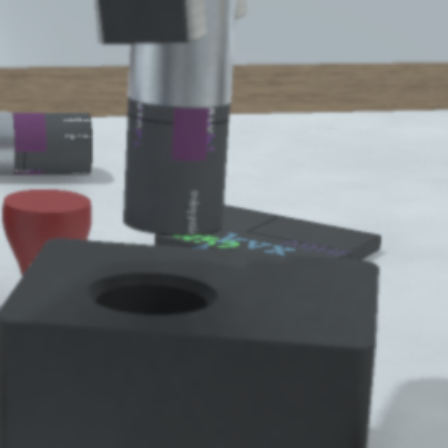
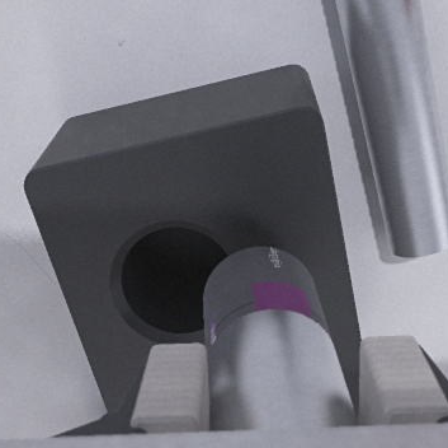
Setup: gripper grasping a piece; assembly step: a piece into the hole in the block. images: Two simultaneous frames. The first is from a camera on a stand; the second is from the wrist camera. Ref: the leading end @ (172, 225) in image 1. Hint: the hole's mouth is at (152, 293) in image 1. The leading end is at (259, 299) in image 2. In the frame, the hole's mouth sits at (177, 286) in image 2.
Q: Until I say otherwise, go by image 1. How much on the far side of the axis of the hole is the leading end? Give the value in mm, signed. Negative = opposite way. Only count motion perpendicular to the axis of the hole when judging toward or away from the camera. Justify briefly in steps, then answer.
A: Image 1: leading end at (172, 225), hole at (152, 293)
Image 2: leading end at (259, 299), hole at (177, 286)
Let g be the gap along the axis, d the offset away from image 1's camera, and s the offset to the right in image 1
s ≈ 3.7 mm
In image 1 it looks 14.3 mm out along the axis: 0.95 g + 0.32 d = 14.3
In image 2 it looks 15.3 mm across the axis (right is positive): 0.86 d + 0.51 s = 15.3
Solving: g = 9.8 mm, d = 15.6 mm
=> 15.6

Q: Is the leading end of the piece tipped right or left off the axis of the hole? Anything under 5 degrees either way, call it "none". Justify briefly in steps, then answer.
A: Leading end at (172, 225)
30 mm back along its center line: (180, 81)
If it were straight, that would be at (178, 82)
The difference has a component of 2.2 px right
At about 4.94 px/mm, that's 2.2 / 4.94 = 0.4 mm
Its back end leans asin(0.4 / 30) = 1° that way, so its leading end points left
=> none

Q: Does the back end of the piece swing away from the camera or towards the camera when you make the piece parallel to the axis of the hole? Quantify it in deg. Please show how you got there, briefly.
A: If it were straight, the piece would be seen about 74° from end-on
It's seen about 77° from end-on
Its back end leans 77 - 74 = 3° away from the camera, so its leading end points towards the camera
=> Towards, 3 degrees
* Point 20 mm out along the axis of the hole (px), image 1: (155, 197)
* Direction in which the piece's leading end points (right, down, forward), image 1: [-0.06, 0.94, 0.32]
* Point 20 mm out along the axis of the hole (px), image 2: (170, 333)
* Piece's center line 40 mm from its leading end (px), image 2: (279, 414)
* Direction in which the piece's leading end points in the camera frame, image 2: [-0.06, -0.54, 0.84]
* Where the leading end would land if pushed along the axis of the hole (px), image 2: (258, 277)
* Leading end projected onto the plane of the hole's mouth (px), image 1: (171, 270)

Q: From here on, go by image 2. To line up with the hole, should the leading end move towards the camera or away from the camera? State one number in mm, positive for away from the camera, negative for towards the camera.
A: 3.0

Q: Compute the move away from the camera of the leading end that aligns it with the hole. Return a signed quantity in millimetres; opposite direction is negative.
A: 3.0
